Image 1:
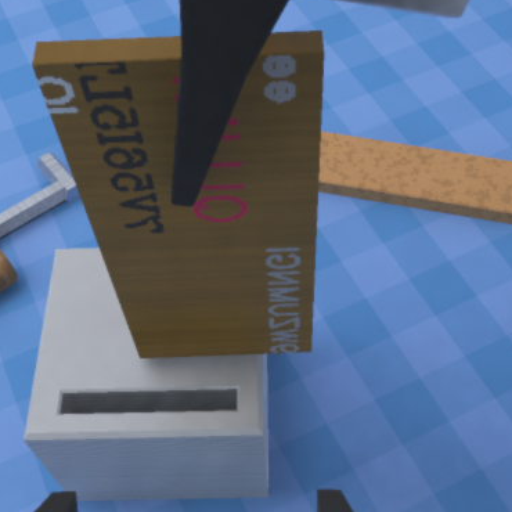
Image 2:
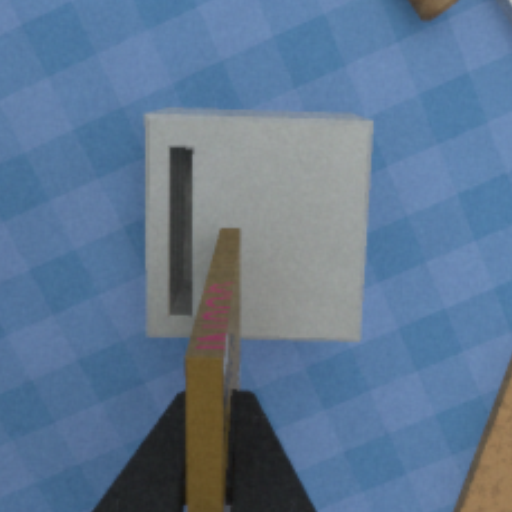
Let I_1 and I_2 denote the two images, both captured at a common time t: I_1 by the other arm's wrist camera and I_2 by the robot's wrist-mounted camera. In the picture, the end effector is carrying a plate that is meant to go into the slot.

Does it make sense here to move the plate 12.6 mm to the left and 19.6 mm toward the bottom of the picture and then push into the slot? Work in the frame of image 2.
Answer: No. That move goes the wrong way. Shift the plate 12.6 mm to the left and 19.6 mm toward the top of the picture. Then guide it straight in.
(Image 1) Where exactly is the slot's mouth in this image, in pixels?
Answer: (148, 400)
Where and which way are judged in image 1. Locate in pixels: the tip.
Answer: (225, 346)
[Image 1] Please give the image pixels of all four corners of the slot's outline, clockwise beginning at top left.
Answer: (62, 391), (237, 387), (237, 409), (59, 413)
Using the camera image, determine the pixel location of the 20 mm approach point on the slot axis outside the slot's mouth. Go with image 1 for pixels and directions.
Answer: (134, 364)
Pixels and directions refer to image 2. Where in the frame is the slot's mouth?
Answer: (180, 234)
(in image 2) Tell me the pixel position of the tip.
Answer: (230, 309)
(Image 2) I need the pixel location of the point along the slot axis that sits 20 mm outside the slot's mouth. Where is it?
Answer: (172, 250)
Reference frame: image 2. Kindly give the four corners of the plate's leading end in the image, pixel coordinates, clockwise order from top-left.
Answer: (220, 227), (240, 227), (240, 388), (220, 388)
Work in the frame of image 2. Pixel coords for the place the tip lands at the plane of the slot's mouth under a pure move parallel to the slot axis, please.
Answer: (230, 307)
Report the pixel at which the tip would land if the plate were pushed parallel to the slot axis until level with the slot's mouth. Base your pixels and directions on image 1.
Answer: (226, 351)
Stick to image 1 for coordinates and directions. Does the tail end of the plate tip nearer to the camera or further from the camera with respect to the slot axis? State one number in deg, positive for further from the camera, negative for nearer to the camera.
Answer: 0
